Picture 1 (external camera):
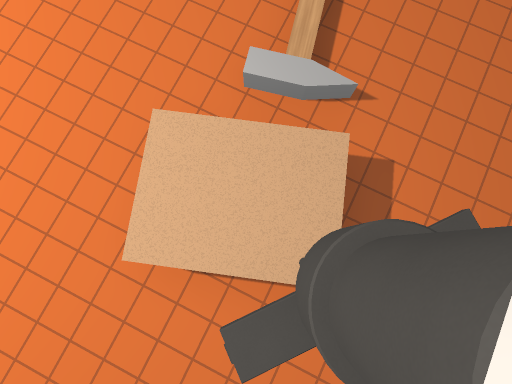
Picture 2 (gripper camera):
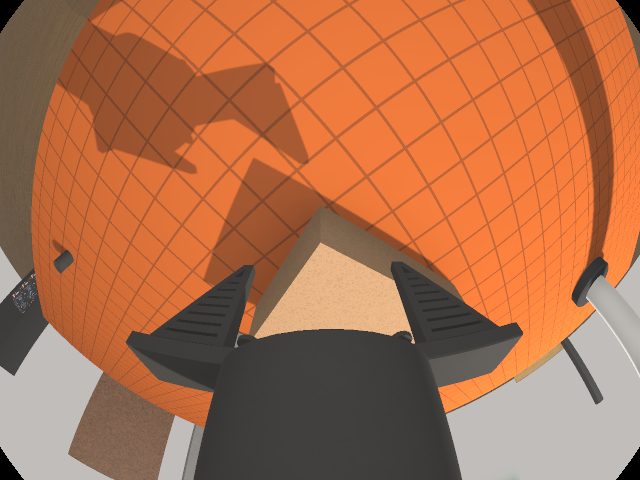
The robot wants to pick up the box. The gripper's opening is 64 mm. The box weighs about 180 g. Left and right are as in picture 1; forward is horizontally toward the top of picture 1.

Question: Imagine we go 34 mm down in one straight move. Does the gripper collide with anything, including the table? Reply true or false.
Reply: false
